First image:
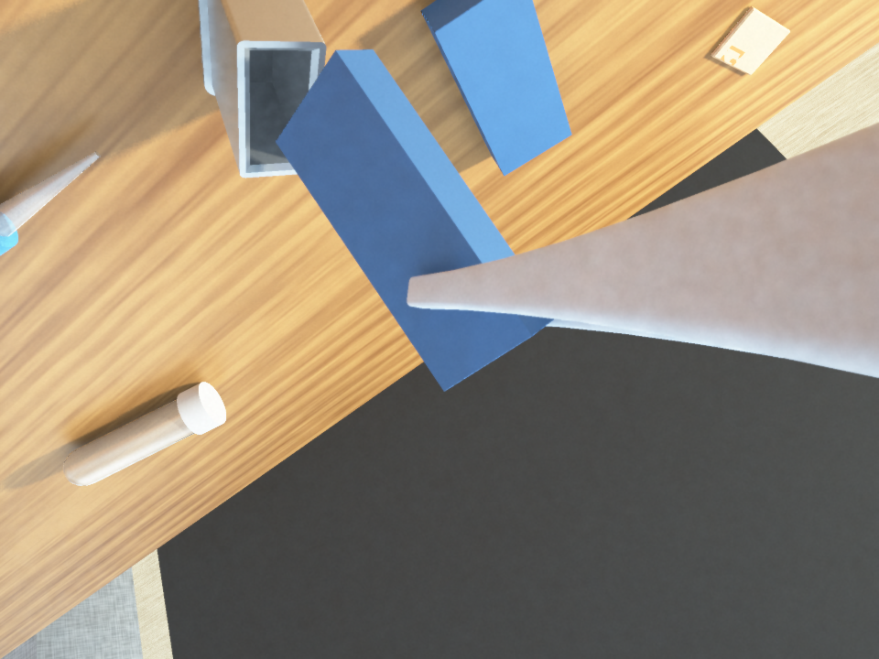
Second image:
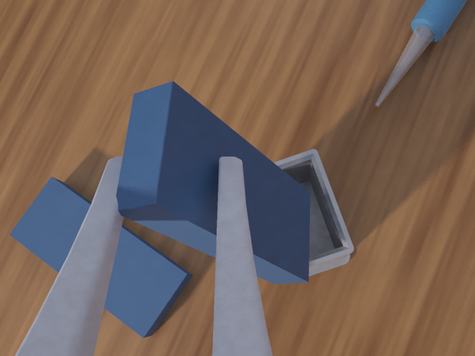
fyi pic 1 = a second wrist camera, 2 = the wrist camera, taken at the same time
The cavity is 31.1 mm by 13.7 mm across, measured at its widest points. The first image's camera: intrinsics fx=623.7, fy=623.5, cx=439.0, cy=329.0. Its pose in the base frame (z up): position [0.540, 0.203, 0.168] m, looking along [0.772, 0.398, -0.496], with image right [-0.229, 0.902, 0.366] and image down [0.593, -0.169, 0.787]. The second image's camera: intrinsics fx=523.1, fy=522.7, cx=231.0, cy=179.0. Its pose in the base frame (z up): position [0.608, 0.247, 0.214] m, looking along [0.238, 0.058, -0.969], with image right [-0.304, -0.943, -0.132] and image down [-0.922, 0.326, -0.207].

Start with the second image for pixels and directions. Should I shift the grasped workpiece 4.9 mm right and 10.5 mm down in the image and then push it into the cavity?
Not yet. That move goes the wrong way. Swing the grasped workpiece's rear end 25° right and 12° down in the image, pivoting on its tip. Twist it 18° counterclockwise, as seen from its rear end. Shift the grasped workpiece 4.9 mm right and 10.5 mm up in the image. Then guide it straight in.
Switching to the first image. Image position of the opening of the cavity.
[280, 114]
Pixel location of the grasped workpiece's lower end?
[322, 96]
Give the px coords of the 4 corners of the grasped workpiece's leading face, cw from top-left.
[335, 49], [372, 48], [311, 135], [275, 141]
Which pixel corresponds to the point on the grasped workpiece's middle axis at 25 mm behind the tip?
[383, 186]
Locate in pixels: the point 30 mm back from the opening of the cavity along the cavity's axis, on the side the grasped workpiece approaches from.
[313, 201]
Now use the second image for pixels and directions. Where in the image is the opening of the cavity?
[307, 207]
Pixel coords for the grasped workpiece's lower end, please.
[292, 237]
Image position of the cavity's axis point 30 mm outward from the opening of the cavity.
[308, 191]
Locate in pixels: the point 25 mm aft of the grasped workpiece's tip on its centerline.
[252, 212]
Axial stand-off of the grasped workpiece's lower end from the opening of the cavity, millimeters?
5.5 mm
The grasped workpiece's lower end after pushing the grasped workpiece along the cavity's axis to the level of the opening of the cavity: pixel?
[293, 239]
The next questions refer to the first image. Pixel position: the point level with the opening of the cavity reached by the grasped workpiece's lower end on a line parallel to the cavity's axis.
[315, 82]
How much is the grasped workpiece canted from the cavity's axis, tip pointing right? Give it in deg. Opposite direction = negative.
-11
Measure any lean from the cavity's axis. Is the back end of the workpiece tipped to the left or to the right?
right
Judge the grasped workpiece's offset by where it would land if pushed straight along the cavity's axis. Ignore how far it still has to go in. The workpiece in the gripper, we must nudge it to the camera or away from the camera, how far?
Away from the camera, 4.7 mm.
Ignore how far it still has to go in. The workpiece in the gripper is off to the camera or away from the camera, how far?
To the camera, 4.7 mm.
